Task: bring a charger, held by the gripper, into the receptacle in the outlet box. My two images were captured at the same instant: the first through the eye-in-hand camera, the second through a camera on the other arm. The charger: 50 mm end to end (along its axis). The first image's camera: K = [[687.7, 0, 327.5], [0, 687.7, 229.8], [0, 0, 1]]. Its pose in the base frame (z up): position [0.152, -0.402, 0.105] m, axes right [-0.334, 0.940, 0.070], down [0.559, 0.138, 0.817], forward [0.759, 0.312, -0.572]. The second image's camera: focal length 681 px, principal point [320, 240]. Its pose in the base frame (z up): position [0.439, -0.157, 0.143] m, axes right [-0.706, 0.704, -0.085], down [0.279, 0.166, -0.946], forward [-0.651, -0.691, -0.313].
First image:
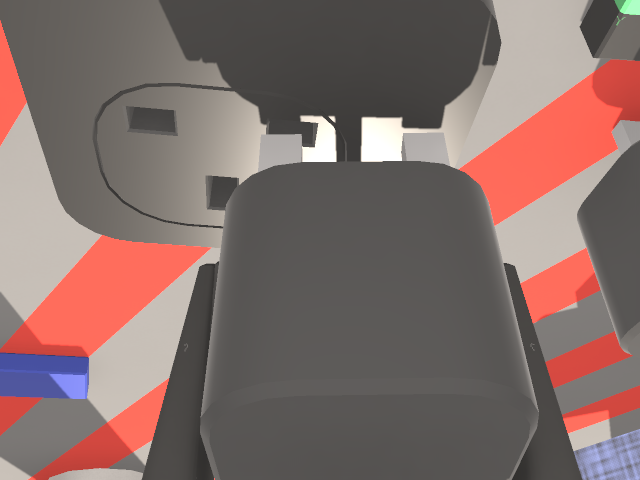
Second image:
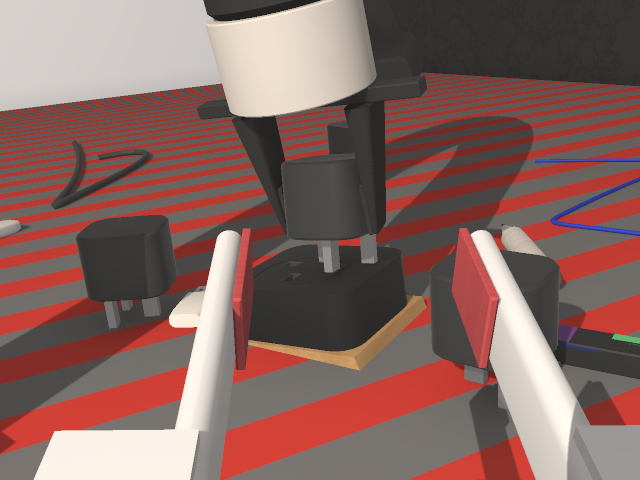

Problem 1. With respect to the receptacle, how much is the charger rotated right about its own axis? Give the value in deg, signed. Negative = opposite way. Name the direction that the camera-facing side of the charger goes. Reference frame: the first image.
-7
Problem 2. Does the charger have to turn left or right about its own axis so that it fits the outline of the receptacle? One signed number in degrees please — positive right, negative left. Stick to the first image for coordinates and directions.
7
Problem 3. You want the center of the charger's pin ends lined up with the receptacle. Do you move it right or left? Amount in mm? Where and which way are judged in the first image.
21.7 mm left
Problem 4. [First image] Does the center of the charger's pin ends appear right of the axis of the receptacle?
yes
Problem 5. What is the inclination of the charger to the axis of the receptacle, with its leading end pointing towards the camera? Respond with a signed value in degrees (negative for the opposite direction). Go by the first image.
-7
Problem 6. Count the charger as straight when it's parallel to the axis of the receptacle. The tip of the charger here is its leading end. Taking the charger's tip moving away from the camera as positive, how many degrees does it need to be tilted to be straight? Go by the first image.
-7°
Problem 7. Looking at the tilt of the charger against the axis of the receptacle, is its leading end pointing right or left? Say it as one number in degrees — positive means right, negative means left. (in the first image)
-1
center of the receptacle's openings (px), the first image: [222, 166]
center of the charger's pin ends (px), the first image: [350, 184]
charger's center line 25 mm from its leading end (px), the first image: [356, 306]
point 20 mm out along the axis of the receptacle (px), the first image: [209, 266]
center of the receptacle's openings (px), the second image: [299, 271]
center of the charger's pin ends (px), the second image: [339, 267]
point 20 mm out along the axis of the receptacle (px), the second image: [293, 231]
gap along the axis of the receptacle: 2.9 mm
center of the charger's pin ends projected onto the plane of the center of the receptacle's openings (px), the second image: [340, 273]
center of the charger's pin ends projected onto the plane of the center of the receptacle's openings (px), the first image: [350, 171]
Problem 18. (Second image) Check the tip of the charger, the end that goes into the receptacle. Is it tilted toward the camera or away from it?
Toward the camera
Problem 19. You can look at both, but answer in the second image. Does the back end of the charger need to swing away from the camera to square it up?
No
